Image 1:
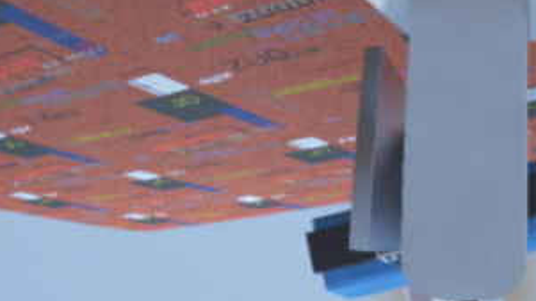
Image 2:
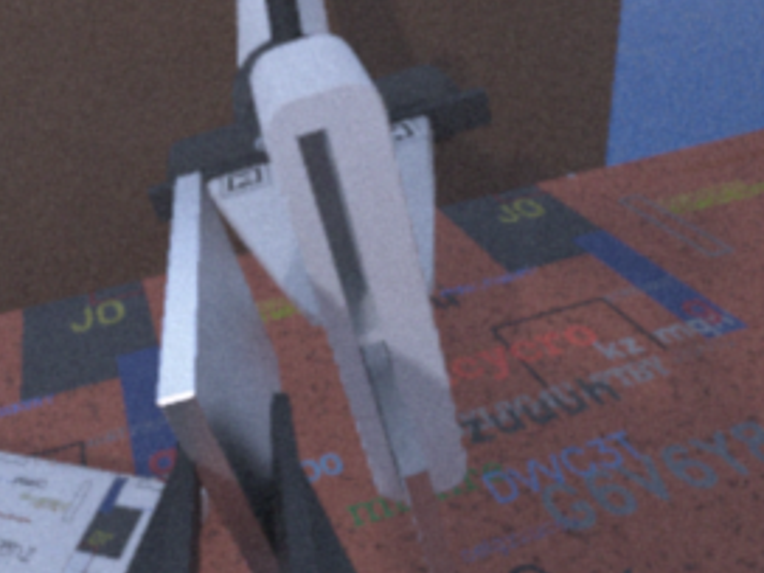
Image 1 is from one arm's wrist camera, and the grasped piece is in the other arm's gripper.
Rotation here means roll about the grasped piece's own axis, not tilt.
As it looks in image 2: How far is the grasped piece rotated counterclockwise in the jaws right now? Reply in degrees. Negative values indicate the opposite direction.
18
